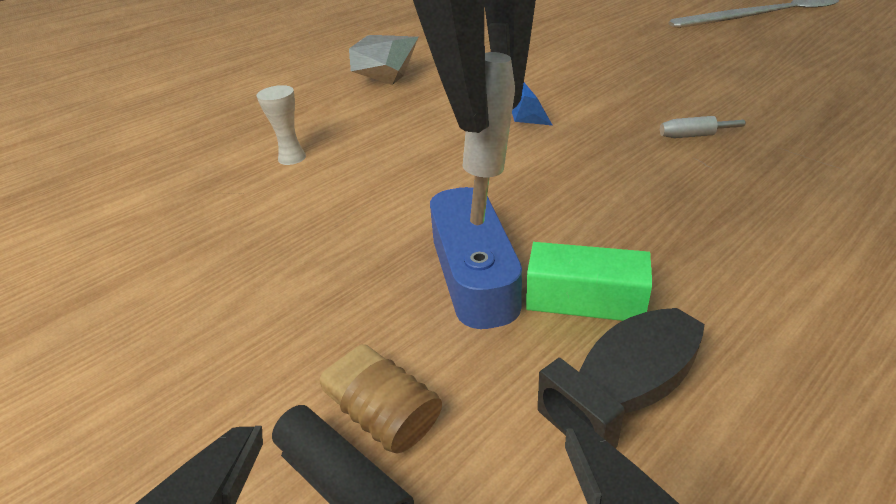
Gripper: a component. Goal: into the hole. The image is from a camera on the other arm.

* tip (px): x=476, y=222
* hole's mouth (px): x=479, y=257
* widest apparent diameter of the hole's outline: 12 px
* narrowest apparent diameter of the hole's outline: 7 px
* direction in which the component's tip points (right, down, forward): [-0.06, 0.79, 0.61]
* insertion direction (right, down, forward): [0.07, 0.79, 0.61]
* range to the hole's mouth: 22.1 cm

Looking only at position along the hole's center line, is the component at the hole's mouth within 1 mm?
no
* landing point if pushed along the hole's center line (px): x=481, y=332

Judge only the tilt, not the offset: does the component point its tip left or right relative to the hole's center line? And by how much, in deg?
left, 7°

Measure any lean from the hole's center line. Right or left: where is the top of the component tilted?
right

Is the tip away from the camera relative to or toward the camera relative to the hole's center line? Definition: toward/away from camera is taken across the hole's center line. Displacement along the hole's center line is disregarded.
toward

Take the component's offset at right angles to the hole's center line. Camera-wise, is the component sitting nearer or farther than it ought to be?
nearer
